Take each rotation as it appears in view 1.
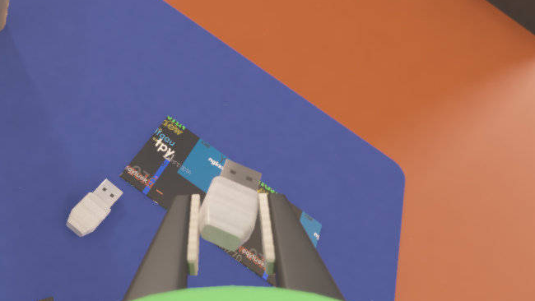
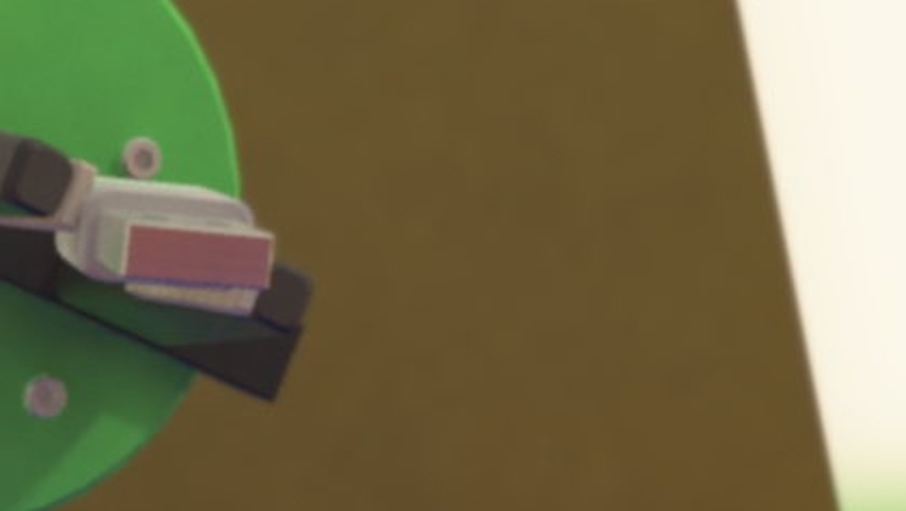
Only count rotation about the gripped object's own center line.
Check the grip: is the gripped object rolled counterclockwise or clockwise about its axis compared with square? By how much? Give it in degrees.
Clockwise, 20.1°
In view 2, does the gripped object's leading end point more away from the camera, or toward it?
Toward
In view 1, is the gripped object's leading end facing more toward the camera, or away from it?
Away
